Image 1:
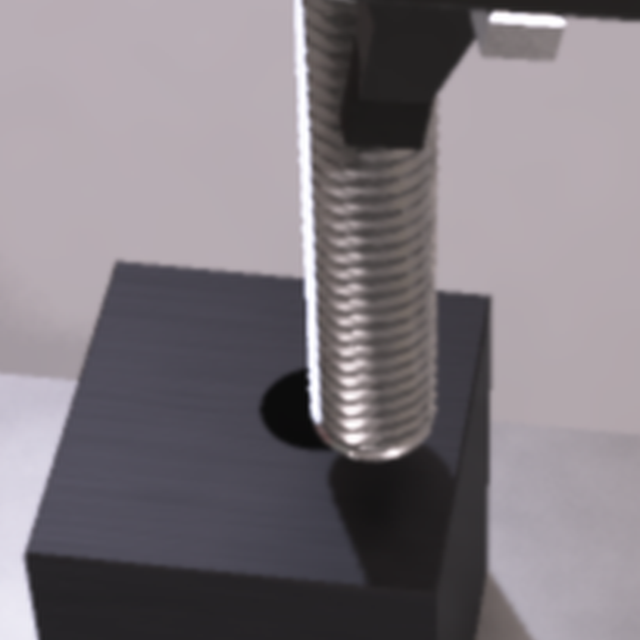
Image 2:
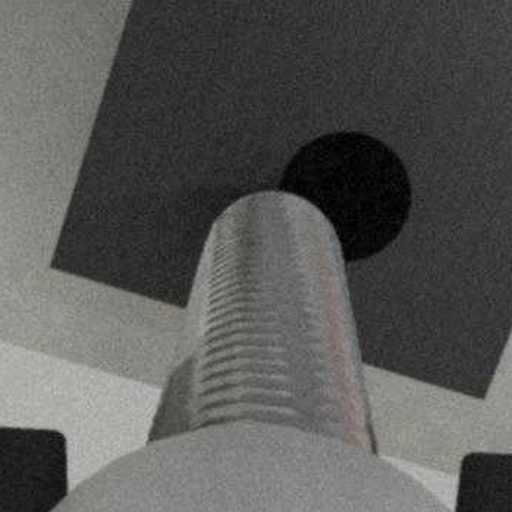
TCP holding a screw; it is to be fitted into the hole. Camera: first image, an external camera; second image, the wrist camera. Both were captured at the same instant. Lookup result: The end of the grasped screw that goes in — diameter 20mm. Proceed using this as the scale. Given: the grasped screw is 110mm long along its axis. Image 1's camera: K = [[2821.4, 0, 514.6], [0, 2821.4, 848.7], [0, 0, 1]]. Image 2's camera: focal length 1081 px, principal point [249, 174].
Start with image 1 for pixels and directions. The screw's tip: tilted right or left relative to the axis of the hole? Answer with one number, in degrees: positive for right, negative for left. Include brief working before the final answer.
Tip at [373, 418]
50 mm back along its center line: [370, 183]
If it were straight, that would be at [367, 168]
The difference has a component of 2.7 px right
At about 6.79 px/mm, that's 2.7 / 6.79 = 0.4 mm
Its tail end leans asin(0.4 / 50) = 0° that way
Answer: 0

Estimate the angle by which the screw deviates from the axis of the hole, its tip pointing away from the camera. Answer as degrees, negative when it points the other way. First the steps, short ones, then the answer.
Tip at [373, 418]
50 mm back along its center line: [370, 183]
If it were straight, that would be at [367, 168]
The difference has a component of 14.7 px closer to the camera
At about 4.34 px/mm, that's 14.7 / 4.34 = 3.4 mm
Its tail end leans asin(3.4 / 50) = 4° that way, so its tip points farther from the camera
Answer: +4

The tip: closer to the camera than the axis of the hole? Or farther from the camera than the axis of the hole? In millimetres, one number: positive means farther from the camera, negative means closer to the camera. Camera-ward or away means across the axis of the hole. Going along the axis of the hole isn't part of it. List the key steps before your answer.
Image 1: tip at [373, 418], hole at [321, 408]
Image 2: tip at [272, 254], hole at [344, 197]
Let g be the gap along the axis, d the offset away from image 1's camera, and s the offset to the right in image 1
s ≈ 8.5 mm
In image 1 it looks -1.9 mm out along the axis: 0.73 g + 0.68 d - 0.01 s = -1.9
In image 2 it looks -13.3 mm across the axis (right is positive): 0.78 d - 0.62 s = -13.3
Solving: g = 7.1 mm, d = -10.3 mm
Answer: -10.3
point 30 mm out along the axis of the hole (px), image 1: [314, 266]
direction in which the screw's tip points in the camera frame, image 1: [-0.03, 0.56, 0.83]
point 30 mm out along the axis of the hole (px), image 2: [373, 247]
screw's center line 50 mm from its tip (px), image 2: [266, 382]
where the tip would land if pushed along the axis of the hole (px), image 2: [269, 242]
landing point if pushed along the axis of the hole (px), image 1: [374, 449]

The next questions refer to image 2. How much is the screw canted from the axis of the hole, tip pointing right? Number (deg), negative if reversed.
+4

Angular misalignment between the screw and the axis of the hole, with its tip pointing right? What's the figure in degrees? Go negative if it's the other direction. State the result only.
+4
